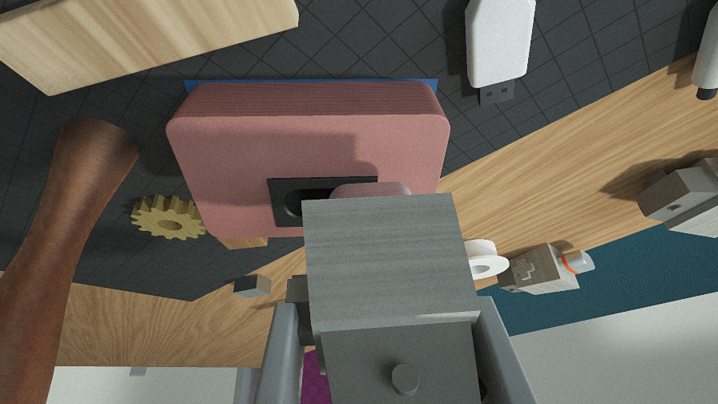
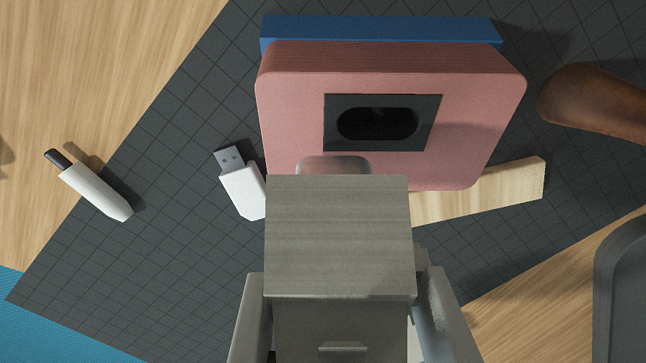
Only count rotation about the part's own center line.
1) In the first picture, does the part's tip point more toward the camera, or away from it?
Away
